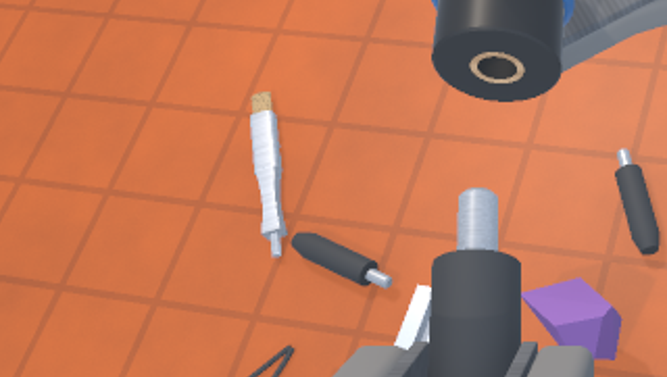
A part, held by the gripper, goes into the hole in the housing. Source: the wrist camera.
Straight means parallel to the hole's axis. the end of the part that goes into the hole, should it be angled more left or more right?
right
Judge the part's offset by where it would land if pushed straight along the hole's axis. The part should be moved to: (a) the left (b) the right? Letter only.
b
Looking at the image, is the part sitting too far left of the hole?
Yes
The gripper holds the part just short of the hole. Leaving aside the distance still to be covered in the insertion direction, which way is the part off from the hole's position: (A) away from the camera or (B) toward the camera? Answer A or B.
B
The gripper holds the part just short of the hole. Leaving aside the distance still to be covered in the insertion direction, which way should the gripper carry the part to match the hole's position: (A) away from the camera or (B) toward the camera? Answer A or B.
A
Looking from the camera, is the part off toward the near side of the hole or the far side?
Near side
